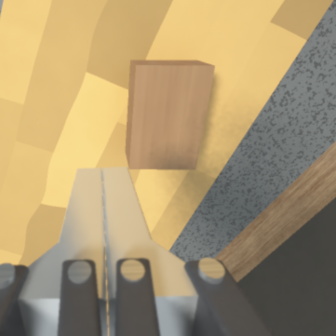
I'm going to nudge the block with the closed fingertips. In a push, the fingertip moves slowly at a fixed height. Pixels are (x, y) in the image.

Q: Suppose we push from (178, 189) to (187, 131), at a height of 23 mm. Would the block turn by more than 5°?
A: Yes
